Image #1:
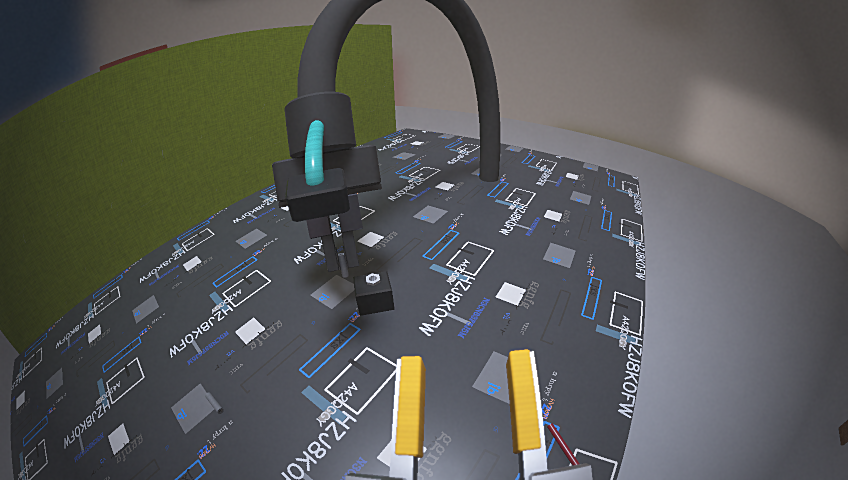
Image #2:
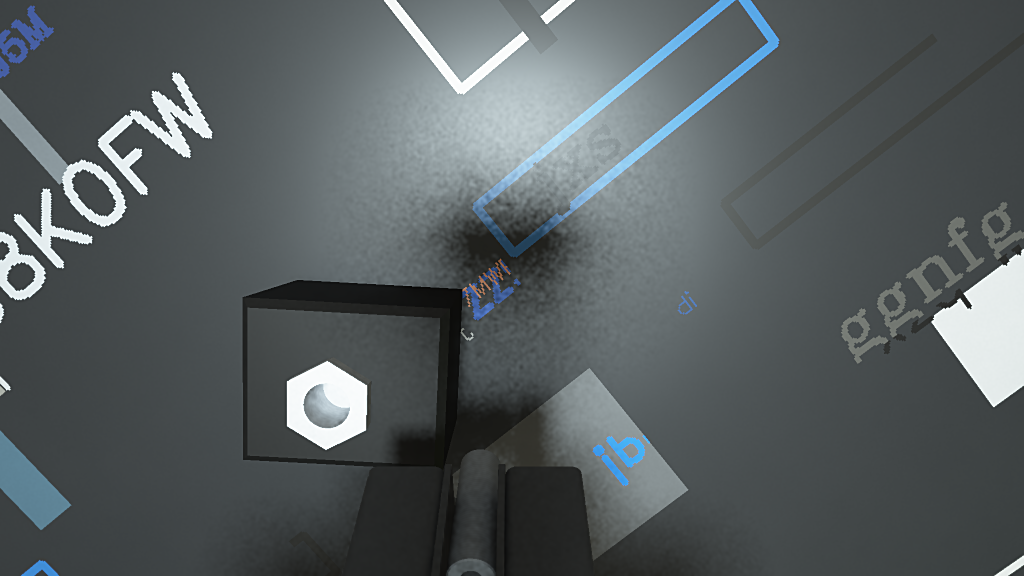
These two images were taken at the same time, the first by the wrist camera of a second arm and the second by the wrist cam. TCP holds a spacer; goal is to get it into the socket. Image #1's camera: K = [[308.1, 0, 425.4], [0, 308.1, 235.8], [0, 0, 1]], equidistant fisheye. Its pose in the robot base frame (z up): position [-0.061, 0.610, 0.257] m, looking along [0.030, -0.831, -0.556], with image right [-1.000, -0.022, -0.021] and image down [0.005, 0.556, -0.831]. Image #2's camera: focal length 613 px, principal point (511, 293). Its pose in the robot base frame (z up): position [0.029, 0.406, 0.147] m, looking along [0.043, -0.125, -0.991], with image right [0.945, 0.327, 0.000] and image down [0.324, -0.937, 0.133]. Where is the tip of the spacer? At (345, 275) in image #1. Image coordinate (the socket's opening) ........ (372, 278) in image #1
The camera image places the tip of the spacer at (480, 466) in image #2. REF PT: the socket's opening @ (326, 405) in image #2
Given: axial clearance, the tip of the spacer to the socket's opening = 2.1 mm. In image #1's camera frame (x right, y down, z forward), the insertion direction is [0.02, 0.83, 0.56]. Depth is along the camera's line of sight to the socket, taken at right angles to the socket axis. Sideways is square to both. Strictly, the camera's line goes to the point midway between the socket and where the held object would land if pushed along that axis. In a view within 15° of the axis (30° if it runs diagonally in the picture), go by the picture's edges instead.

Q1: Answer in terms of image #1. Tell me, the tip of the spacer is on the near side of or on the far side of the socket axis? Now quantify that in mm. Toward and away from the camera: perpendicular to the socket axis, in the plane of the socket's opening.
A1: 10.8 mm to the far side
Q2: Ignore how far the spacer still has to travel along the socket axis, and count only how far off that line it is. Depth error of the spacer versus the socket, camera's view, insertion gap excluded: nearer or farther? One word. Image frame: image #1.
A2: farther
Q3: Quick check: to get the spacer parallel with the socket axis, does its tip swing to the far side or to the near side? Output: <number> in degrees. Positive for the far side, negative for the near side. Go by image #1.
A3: 14
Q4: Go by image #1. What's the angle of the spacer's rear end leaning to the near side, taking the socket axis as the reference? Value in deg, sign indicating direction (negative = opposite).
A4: -14
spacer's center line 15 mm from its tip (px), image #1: (342, 263)
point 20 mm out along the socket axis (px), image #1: (370, 264)
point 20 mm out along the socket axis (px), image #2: (288, 446)
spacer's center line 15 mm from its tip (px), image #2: (475, 523)
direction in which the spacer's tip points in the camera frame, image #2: [0.01, -0.37, 0.93]
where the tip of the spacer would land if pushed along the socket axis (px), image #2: (481, 461)
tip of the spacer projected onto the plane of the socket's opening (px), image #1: (345, 277)
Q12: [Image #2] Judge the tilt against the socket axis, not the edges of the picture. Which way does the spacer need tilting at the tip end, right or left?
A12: Right
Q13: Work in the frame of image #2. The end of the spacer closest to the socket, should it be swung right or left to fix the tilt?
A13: It should be swung right.
